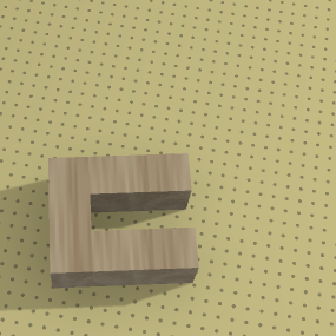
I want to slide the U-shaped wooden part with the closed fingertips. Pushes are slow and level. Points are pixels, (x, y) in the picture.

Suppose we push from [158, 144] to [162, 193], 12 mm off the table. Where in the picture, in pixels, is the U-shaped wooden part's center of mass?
[114, 220]

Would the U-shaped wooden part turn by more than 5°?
Yes.
